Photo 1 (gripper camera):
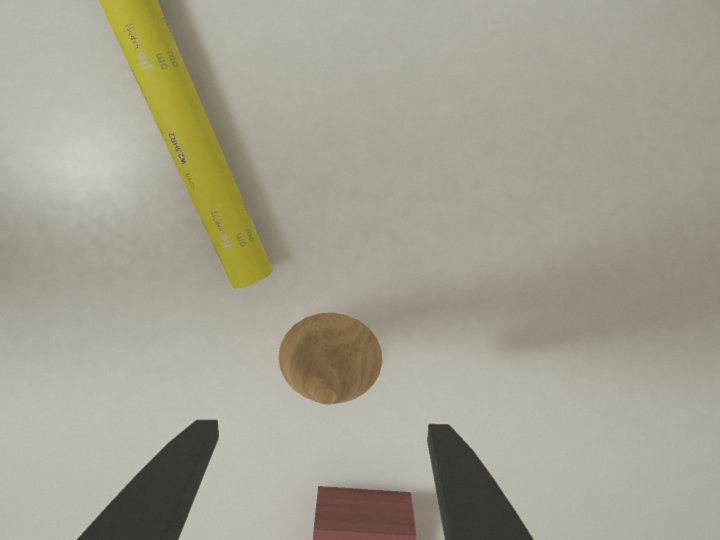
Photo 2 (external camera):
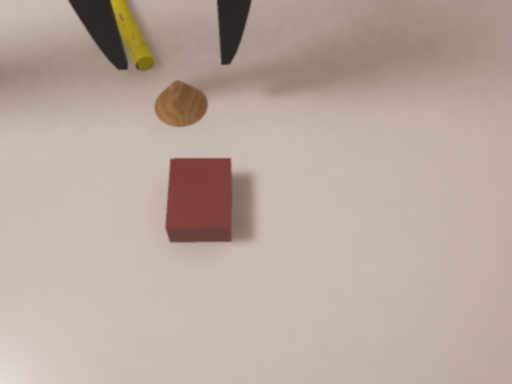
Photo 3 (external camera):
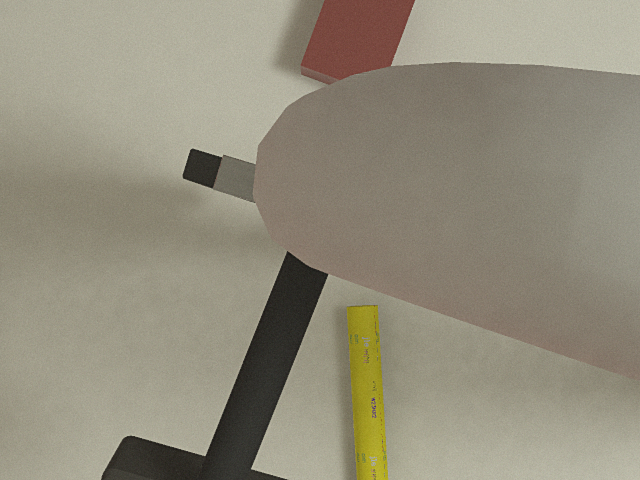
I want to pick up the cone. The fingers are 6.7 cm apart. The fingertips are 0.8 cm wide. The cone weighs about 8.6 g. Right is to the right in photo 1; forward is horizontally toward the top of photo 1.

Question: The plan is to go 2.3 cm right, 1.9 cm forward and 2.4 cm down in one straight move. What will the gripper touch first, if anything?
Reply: Nothing
